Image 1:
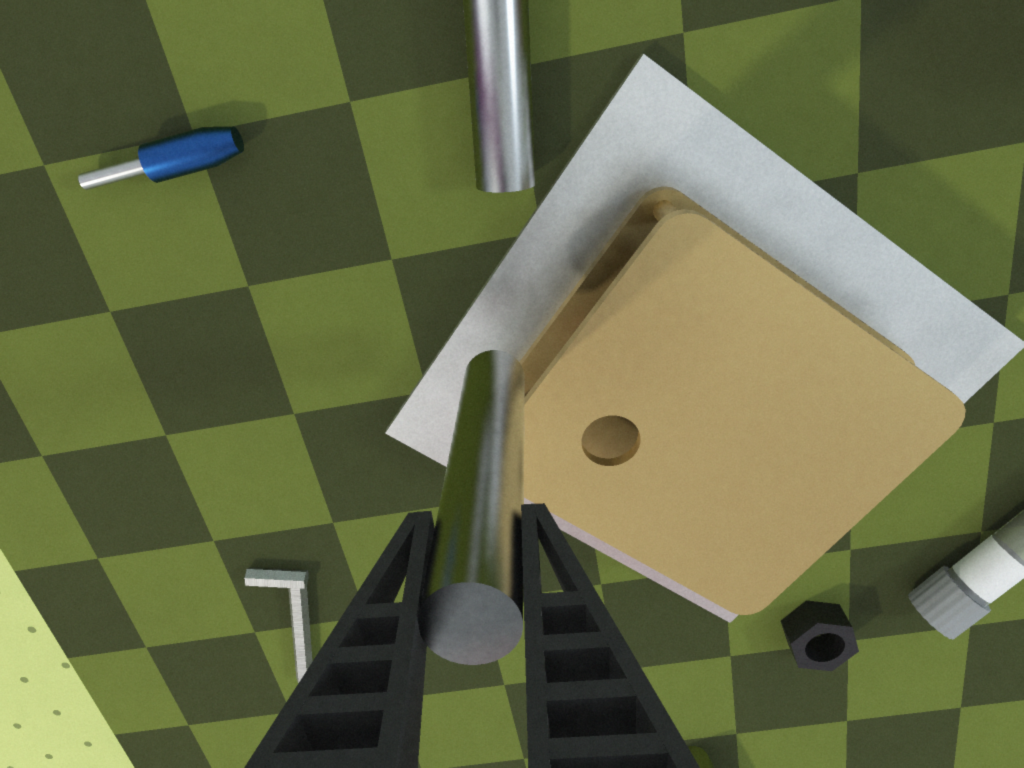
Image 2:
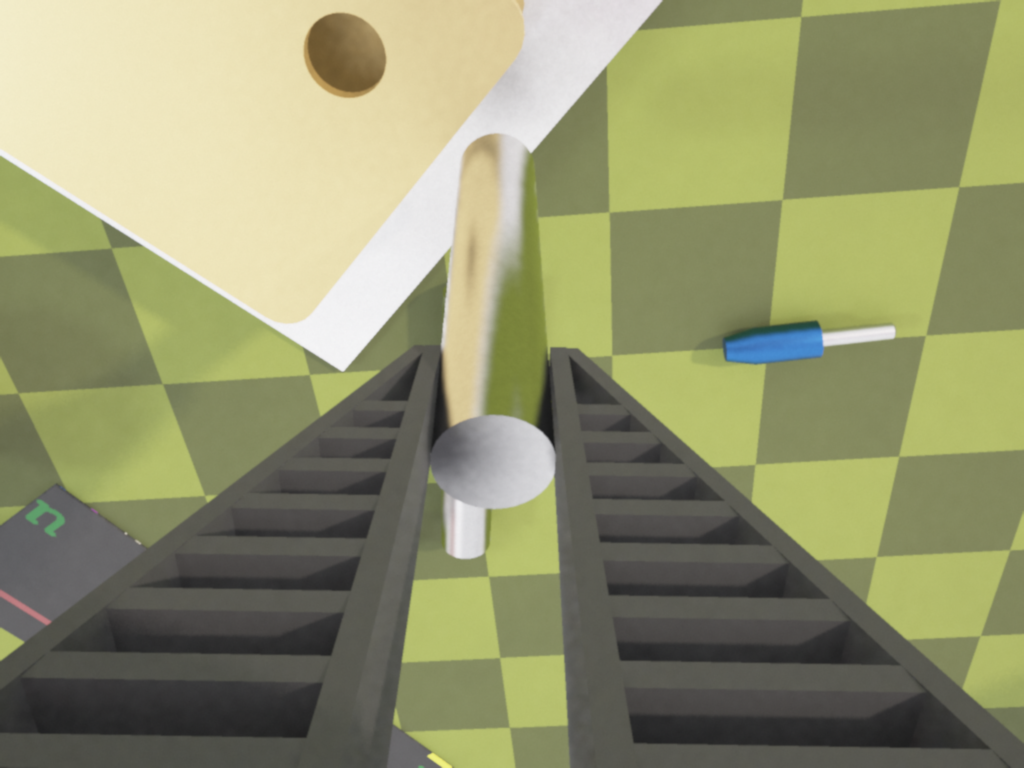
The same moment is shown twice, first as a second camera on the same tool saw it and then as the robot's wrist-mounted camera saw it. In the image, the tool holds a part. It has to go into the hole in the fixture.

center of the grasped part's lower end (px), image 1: [494, 378]
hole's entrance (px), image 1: [610, 441]
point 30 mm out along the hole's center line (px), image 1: [629, 517]
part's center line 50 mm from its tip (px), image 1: [482, 498]
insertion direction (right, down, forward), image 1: [0.01, -0.44, 0.90]
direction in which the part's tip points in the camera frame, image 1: [0.03, -0.40, 0.91]
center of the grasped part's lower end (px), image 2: [497, 169]
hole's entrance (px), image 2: [344, 56]
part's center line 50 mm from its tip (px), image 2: [495, 316]
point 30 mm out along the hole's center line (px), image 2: [309, 110]
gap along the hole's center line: 0.5 mm
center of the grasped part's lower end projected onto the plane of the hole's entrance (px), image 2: [497, 168]
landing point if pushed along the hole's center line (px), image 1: [494, 377]

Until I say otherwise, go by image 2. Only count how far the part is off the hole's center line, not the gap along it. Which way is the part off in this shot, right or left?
It's off to the right.

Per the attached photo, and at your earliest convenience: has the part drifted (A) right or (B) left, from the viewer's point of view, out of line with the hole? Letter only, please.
A

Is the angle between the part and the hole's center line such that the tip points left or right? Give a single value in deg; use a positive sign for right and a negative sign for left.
-2

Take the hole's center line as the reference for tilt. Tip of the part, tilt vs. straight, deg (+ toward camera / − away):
2°

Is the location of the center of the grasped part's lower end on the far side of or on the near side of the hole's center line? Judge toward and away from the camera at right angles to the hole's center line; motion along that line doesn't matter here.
far side

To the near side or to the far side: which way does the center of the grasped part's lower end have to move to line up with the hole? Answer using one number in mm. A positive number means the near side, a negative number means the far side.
10.2
